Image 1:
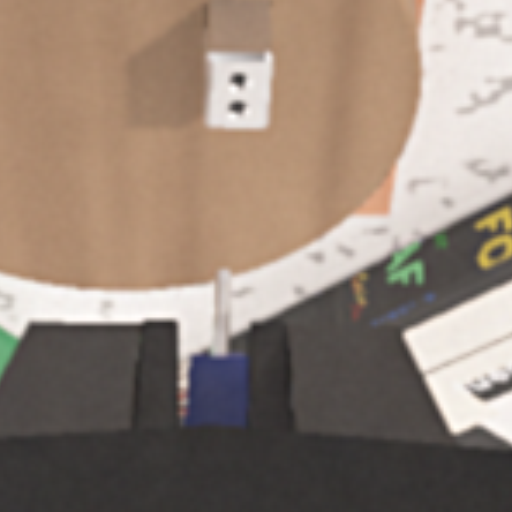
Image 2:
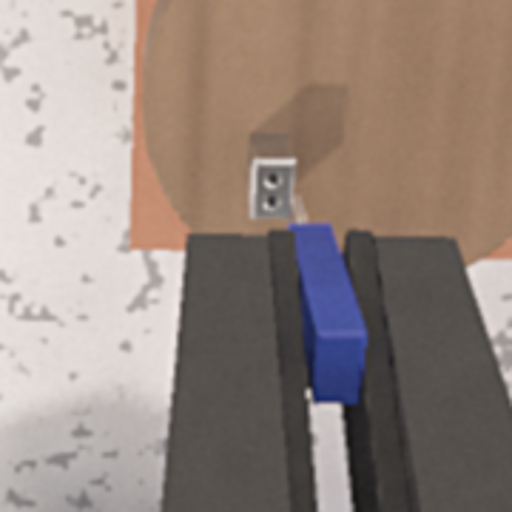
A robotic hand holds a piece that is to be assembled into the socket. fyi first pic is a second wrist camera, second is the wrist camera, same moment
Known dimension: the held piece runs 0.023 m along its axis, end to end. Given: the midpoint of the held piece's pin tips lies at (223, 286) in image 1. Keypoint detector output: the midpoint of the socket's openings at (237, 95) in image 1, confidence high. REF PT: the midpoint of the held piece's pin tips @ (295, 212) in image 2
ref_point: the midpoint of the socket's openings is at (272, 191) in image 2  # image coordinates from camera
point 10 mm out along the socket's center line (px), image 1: (238, 208)
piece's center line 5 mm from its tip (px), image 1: (219, 352)
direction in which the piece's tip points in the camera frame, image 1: [0.05, -0.78, 0.62]
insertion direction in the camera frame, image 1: [0.01, -0.76, 0.65]
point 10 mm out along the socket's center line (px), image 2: (281, 246)
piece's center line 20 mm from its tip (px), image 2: (333, 346)
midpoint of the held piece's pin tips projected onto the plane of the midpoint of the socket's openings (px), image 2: (283, 146)
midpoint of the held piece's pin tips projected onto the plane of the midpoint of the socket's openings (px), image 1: (224, 147)
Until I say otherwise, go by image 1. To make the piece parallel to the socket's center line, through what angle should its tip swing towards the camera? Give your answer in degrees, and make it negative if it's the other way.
-2
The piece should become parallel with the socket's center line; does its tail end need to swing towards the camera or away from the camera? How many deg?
towards, 2°
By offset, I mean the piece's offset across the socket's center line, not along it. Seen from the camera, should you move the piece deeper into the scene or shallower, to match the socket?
Shallower
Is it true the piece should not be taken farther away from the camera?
Yes
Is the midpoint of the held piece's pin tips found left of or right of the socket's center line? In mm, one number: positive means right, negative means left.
-0.9
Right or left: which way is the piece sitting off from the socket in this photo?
left
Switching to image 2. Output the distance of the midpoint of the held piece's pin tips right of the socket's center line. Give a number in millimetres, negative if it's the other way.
1.8
